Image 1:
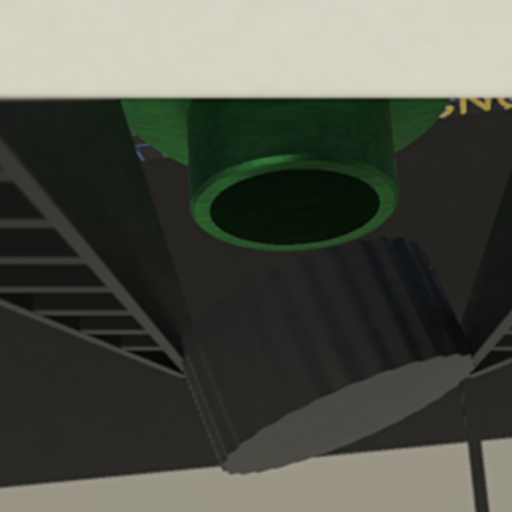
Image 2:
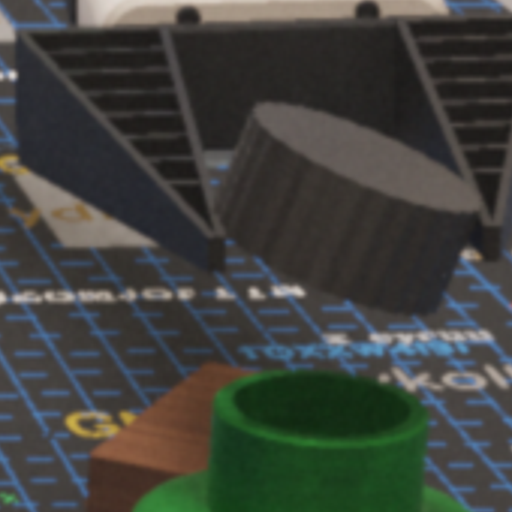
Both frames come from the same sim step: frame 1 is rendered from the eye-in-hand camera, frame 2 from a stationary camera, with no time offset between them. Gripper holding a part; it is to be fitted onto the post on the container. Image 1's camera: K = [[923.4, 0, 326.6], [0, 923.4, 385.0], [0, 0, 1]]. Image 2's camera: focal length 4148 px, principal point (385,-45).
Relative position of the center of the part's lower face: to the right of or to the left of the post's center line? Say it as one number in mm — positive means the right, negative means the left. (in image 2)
-1.5
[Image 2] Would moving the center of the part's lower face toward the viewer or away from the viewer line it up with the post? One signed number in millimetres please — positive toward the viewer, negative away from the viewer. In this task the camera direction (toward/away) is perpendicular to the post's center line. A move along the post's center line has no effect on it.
10.5
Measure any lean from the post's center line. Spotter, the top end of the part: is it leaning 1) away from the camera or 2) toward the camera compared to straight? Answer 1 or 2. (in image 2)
1
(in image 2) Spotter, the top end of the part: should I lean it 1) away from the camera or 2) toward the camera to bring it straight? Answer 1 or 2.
2
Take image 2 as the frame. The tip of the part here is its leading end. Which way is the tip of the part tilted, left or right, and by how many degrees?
Left, 18.4 degrees
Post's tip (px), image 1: (295,210)
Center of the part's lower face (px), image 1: (303,308)
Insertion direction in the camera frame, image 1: [-0.07, -0.96, 0.26]
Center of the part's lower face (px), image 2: (324,259)
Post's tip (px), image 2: (321,404)
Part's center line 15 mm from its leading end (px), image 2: (358,179)
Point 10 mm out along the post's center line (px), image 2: (326,347)
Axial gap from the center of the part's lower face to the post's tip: 22.0 mm
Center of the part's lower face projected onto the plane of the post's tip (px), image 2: (314,383)
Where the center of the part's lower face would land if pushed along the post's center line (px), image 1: (294,181)
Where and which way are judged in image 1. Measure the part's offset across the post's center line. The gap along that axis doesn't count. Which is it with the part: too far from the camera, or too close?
Too close to the camera, 10.6 mm.
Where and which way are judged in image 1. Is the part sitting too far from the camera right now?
No
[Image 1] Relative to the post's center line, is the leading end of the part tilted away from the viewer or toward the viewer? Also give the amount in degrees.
Toward, 0.1°
